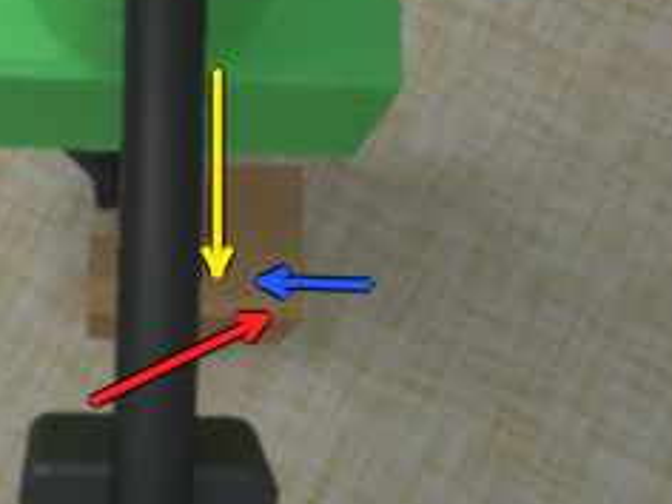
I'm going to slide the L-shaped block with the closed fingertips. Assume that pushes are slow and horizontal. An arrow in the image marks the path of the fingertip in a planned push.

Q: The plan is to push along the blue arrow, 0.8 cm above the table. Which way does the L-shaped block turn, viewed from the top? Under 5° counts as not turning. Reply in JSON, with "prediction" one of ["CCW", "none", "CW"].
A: {"prediction": "none"}

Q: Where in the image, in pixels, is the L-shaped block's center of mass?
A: (207, 272)

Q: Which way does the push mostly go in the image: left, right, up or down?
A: left

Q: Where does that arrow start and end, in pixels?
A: From (368, 284) to (262, 281)
